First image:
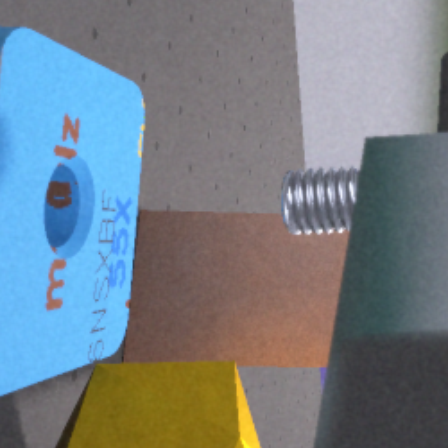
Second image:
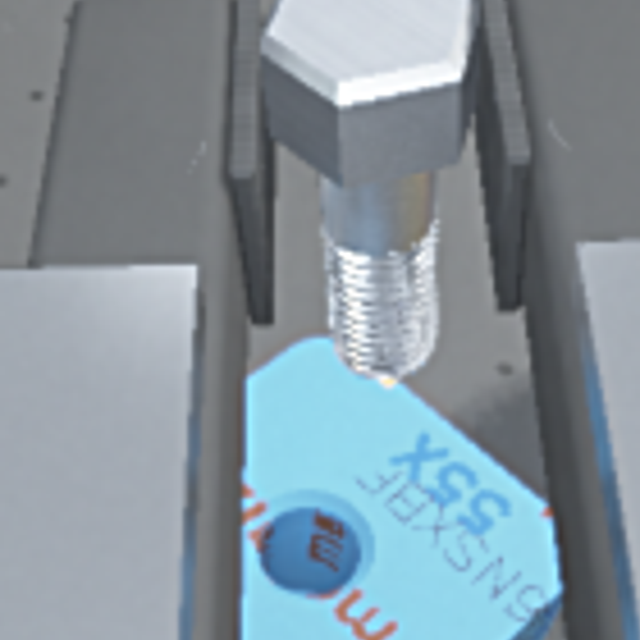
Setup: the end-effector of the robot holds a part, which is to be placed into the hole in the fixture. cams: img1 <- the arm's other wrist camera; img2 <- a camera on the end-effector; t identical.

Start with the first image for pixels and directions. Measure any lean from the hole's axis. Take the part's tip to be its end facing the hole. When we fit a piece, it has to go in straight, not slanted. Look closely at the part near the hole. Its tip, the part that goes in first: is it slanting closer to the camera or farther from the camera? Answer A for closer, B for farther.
B

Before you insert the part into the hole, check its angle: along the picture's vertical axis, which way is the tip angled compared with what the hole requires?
Down

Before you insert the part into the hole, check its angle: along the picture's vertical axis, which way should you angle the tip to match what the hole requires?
Up

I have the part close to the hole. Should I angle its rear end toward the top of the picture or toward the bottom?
Bottom

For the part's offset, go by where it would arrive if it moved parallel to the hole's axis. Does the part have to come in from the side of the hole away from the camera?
Yes

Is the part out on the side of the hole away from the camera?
Yes

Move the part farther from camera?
No

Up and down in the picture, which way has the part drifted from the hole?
Up

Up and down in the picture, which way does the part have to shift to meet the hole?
Down

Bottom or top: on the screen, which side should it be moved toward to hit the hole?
bottom
